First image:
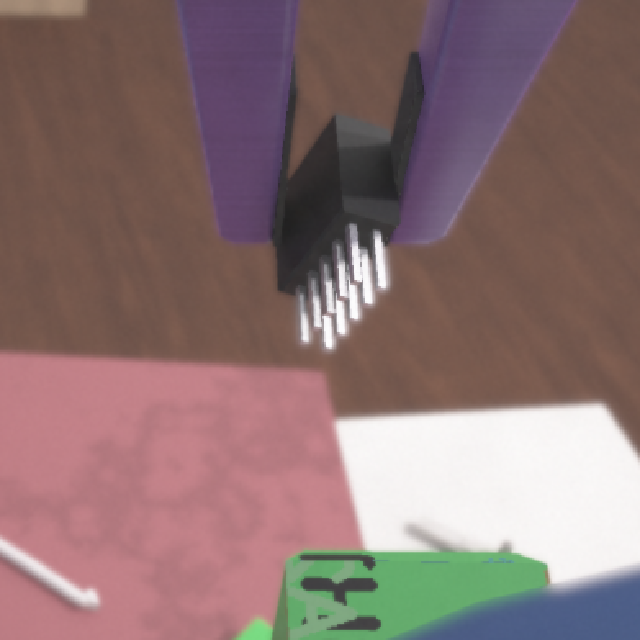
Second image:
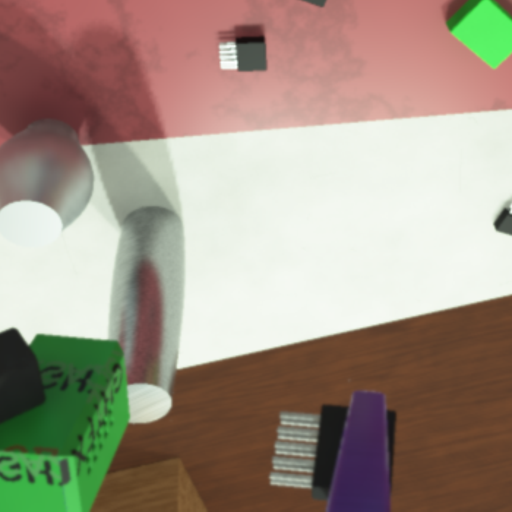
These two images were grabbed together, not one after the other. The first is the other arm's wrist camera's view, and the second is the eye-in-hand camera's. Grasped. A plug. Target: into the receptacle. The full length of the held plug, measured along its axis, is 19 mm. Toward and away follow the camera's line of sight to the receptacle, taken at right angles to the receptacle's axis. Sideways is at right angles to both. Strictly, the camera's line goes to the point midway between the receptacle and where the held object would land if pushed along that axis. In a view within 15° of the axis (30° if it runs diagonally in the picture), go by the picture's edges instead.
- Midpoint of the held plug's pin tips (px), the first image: [341, 317]
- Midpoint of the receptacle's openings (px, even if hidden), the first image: [377, 602]
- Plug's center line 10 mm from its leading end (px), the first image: [334, 235]
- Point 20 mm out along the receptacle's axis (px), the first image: [358, 392]
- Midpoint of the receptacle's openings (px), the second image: [100, 439]
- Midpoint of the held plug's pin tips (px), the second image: [275, 447]
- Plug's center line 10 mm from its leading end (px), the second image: [335, 452]
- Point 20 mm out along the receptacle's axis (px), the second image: [220, 450]
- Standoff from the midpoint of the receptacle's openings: 29.0 mm
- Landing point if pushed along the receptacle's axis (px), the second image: [102, 431]
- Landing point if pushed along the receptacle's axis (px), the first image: [364, 606]

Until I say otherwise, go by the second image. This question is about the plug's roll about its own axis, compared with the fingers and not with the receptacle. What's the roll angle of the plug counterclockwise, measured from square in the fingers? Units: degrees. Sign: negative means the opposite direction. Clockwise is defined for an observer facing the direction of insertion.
+22

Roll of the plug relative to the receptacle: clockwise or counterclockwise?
Counterclockwise

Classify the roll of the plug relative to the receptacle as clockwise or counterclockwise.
Counterclockwise
